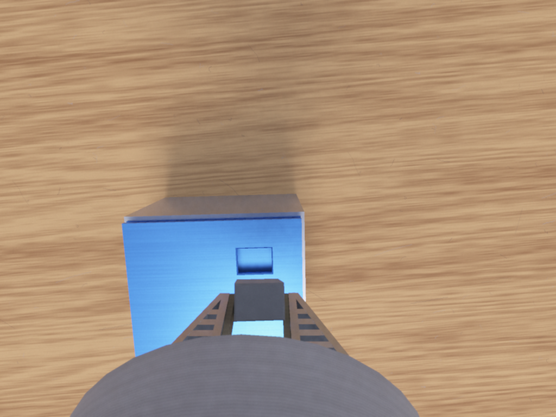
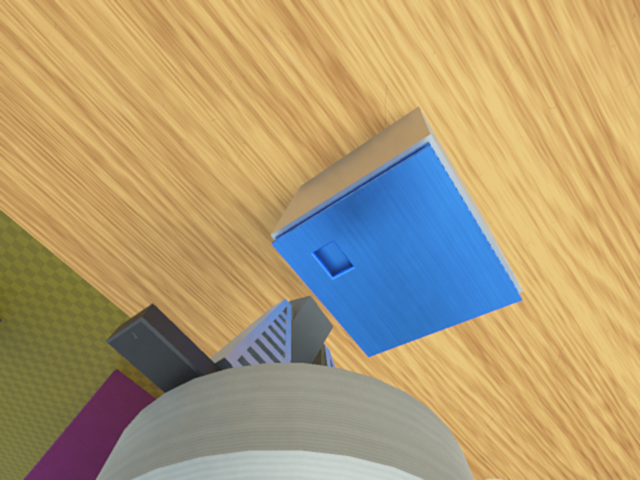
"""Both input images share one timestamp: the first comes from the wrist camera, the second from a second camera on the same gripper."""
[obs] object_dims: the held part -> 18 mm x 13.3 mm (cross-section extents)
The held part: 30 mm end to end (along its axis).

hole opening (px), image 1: [254, 261]
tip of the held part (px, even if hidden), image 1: [257, 294]
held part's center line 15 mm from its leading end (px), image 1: [258, 297]
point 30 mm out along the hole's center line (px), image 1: [251, 280]
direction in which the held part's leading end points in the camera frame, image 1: [-0.08, 0.14, 0.99]
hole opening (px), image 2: [333, 260]
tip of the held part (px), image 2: [312, 312]
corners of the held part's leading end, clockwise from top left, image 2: [292, 300], [311, 295], [332, 324], [313, 327]
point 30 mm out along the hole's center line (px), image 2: [324, 293]
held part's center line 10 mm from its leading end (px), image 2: [301, 328]
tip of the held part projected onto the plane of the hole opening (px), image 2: [328, 255]
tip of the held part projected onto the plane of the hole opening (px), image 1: [261, 260]

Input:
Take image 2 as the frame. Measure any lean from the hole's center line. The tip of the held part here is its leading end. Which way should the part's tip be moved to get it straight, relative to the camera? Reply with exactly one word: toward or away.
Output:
away

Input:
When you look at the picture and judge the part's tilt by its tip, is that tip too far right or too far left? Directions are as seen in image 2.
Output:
The tip is too far right.

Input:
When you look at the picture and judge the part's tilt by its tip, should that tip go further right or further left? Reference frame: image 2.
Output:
The tip should go further left.

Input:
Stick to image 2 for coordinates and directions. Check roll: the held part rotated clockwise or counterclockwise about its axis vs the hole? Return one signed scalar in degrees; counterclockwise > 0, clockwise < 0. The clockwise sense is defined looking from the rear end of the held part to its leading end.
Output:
-1

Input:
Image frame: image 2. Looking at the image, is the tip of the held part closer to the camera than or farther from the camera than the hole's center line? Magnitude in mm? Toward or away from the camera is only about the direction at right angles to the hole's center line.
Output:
2 mm closer
